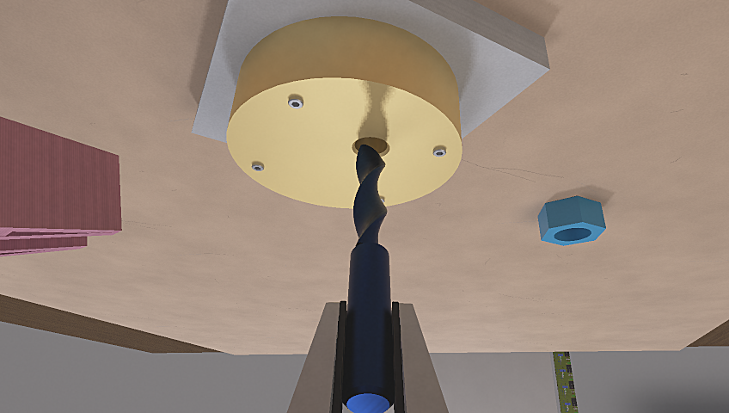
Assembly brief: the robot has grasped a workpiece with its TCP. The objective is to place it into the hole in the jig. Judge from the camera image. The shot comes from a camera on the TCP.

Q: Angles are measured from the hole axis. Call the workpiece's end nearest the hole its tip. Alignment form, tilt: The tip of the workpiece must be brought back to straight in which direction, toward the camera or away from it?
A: The tip must be brought back 26° toward the camera.
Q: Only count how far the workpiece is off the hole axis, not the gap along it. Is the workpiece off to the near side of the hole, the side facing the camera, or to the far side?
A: far
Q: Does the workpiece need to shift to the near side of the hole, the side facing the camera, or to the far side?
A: near
